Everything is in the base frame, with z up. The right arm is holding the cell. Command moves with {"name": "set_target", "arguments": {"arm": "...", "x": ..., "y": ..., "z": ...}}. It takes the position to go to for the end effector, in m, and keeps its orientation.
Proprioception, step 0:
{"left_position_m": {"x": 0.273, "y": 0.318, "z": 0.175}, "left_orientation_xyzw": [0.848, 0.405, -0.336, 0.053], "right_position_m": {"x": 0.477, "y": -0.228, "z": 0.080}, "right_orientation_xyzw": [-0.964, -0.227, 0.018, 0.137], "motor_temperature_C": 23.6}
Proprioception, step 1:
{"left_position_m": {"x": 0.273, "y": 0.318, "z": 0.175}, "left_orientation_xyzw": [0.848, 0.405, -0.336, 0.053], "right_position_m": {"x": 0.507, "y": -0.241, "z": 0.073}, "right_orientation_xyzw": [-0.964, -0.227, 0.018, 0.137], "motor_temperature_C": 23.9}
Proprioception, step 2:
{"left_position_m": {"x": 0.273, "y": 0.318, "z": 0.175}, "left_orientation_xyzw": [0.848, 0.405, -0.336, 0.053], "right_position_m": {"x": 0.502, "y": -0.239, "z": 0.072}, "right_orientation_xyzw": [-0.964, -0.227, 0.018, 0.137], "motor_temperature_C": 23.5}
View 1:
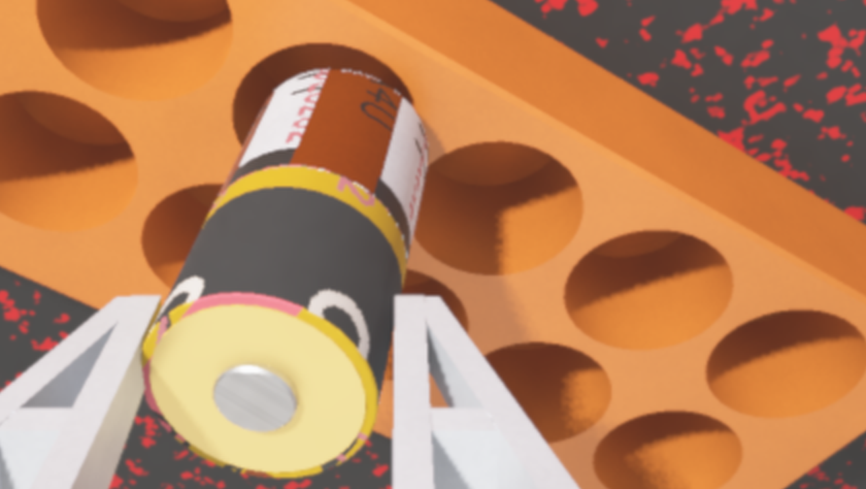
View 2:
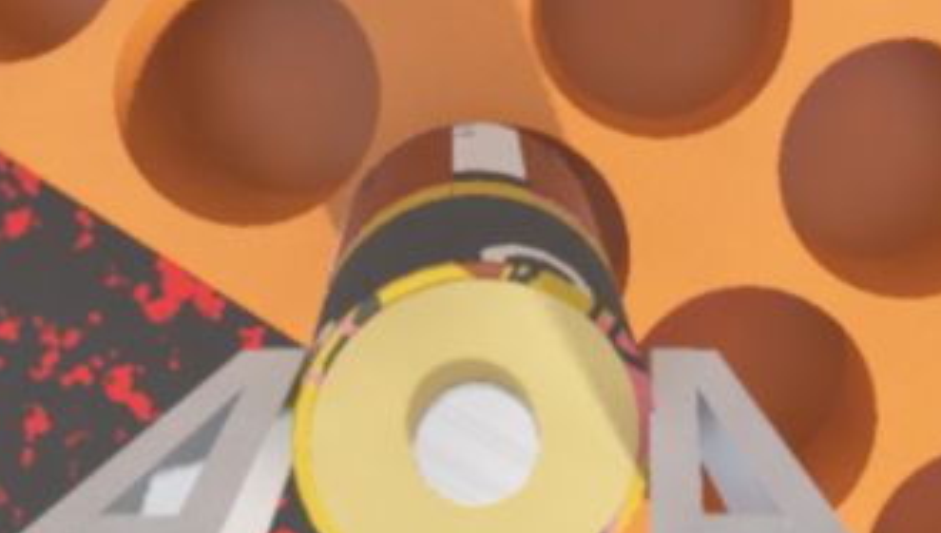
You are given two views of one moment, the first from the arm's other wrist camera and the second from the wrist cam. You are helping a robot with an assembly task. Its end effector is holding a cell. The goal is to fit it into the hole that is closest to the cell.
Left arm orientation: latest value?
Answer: [0.848, 0.405, -0.336, 0.053]
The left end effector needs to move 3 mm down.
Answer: {"name": "set_target", "arguments": {"arm": "left", "x": 0.273, "y": 0.318, "z": 0.172}}
